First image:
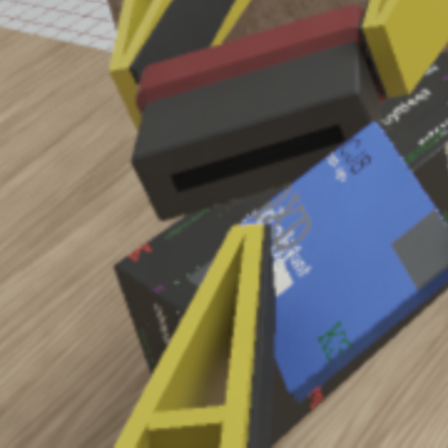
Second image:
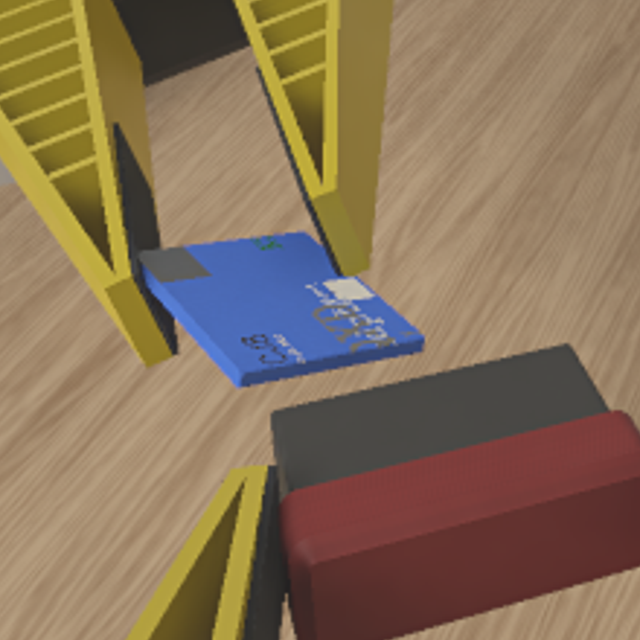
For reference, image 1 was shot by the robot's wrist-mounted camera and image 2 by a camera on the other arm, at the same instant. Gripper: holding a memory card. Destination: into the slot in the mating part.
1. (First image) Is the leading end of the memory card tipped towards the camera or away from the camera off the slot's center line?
away
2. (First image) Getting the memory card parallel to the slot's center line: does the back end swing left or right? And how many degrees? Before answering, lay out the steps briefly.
Leading end at (305,181)
30 mm back along its center line: (377,315)
If it were straight, that would be at (301,348)
The difference has a component of 74.5 px right
At about 8.96 px/mm, that's 74.5 / 8.96 = 8.3 mm
Its back end leans asin(8.3 / 30) = 16° that way, so its leading end points left
=> left, 16°
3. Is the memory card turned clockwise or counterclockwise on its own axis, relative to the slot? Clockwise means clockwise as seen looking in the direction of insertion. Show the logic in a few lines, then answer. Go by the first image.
Across its leading end, its midline runs from (231,238) to (378,125)
Matched to the slot, that would run from (221,223) to (386,140)
So it's rolled about 14° counterclockwise
=> counterclockwise
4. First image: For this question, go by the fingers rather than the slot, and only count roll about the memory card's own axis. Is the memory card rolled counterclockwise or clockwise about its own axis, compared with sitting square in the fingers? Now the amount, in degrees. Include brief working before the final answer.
Across its leading end, its midline runs from (231,238) to (378,125)
Square in the fingers, that would run from (216,202) to (390,161)
So it's rolled about 30° counterclockwise
=> counterclockwise, 30°
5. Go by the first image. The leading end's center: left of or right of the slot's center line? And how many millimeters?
right, 6.7 mm
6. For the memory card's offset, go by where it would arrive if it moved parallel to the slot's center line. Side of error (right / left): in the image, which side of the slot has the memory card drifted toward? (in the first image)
Right
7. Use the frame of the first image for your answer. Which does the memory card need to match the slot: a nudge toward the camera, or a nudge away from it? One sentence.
It needs a nudge away from the camera.
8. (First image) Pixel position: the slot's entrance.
(258,158)
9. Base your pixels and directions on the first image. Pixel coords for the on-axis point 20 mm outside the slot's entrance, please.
(250,253)
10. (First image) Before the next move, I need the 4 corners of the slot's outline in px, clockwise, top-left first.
(169,175), (339,123), (346,141), (177,192)
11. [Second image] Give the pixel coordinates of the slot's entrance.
(428,418)
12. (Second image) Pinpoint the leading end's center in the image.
(336,362)
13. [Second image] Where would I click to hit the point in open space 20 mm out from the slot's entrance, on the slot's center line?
(388,321)
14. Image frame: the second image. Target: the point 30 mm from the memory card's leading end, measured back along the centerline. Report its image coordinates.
(226,254)
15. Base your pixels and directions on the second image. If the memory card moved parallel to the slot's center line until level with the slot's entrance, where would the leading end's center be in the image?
(356,420)
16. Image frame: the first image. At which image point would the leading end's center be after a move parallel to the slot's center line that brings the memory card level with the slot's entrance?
(307,131)
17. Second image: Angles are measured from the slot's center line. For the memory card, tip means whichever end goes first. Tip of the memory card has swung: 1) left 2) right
2
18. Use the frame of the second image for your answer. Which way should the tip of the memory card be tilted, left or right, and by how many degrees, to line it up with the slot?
Left, 17 degrees
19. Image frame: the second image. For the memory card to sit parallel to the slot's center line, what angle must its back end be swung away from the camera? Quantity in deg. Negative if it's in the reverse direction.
4
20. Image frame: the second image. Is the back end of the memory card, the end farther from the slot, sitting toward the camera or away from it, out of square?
Toward the camera
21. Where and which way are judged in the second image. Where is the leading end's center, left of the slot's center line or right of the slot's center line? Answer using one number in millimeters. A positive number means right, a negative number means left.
-7.3
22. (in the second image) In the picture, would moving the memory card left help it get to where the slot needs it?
No
